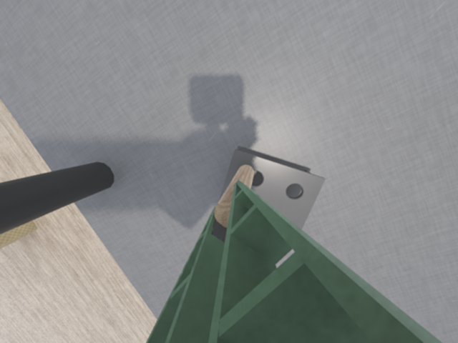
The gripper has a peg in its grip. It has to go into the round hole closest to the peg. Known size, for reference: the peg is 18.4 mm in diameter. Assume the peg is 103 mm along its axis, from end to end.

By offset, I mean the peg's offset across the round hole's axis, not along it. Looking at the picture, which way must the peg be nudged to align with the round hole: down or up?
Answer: Down
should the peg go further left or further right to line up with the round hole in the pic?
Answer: further right
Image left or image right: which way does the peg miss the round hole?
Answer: Image left
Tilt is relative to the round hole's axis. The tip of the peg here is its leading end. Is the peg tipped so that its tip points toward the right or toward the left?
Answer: Its tip points toward the right.
